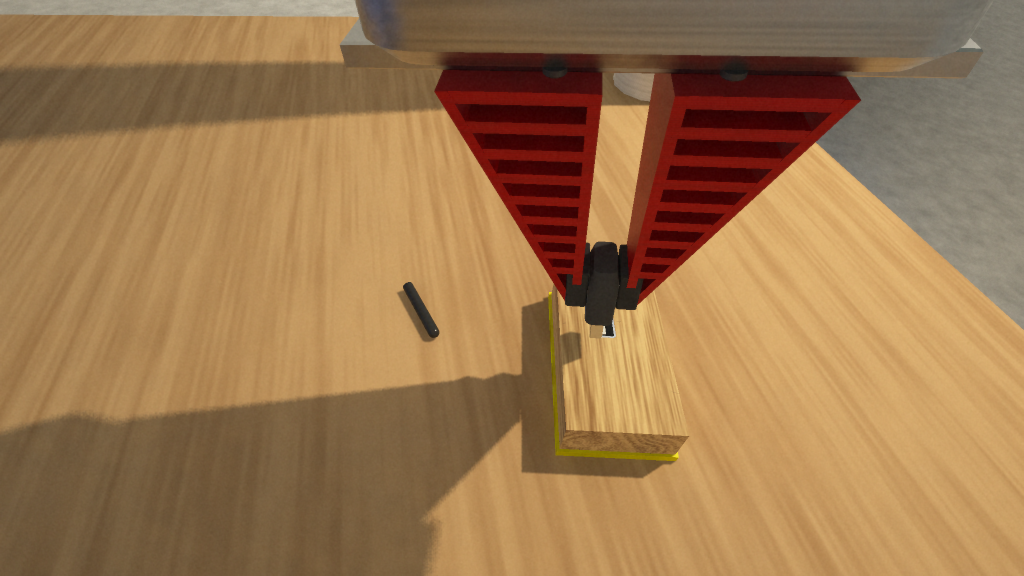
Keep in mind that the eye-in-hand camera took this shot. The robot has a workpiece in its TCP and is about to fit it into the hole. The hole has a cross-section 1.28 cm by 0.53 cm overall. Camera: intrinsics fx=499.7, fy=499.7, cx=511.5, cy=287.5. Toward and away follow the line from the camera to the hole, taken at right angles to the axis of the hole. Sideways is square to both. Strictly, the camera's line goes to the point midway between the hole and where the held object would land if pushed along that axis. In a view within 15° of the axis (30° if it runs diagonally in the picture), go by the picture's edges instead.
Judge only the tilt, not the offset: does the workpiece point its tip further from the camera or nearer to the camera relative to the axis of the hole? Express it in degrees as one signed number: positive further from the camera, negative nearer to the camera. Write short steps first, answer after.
Tip at [595, 325]
30 mm back along its center line: [603, 271]
If it were straight, that would be at [614, 269]
The difference has a component of 4.8 px nearer to the camera
At about 2.08 px/mm, that's 4.8 / 2.08 = 2.3 mm
Its top leans asin(2.3 / 30) = 4° that way, so its tip points further from the camera
Final answer: 4
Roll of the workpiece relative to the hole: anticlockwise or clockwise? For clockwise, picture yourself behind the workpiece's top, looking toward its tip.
Clockwise
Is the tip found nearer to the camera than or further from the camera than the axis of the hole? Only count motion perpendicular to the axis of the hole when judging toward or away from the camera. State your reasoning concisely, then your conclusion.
Tip at [595, 325], hole at [605, 323]
Gap along the axis ≈ 8.3 mm
Pushed straight in, it lands at [591, 338]
Its miss has a component of 19.2 px nearer to the camera
Scale that way ≈ 1.95 px/mm
Offset = 19.2 / 1.95 = 9.8 mm
Final answer: Nearer
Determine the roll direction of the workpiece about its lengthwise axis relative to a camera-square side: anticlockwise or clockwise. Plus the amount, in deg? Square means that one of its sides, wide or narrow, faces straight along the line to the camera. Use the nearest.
Anticlockwise, 6°
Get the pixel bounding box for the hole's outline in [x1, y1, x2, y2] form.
[597, 310, 614, 336]
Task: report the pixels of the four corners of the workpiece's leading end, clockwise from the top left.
[589, 312], [601, 313], [601, 339], [589, 338]
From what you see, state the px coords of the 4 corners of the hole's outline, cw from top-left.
[597, 310], [610, 311], [614, 336], [600, 335]
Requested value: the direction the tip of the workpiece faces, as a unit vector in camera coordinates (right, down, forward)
[0.04, 0.65, 0.76]
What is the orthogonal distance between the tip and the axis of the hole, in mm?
10.4 mm
